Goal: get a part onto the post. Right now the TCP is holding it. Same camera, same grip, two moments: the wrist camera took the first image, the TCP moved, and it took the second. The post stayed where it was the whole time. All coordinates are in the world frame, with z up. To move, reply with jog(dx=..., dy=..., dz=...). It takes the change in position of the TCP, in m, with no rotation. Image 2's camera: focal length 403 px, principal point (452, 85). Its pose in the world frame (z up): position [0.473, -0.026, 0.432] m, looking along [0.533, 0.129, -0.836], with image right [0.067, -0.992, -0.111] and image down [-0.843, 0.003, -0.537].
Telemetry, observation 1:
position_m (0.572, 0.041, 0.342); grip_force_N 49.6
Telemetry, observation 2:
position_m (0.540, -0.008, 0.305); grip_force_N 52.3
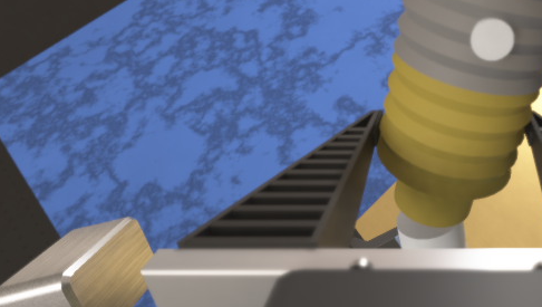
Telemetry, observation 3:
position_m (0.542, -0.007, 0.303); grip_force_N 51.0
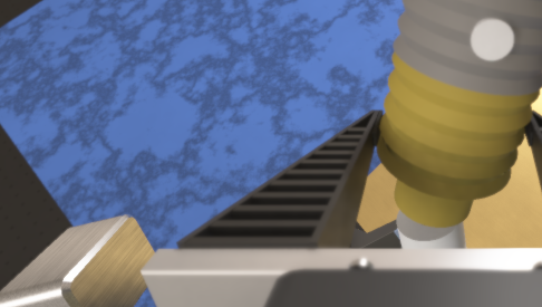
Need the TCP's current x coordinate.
0.542 m

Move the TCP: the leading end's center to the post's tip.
jog(dx=-0.005, dy=0.002, dz=-0.004)

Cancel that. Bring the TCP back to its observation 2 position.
jog(dx=-0.002, dy=-0.001, dz=0.002)
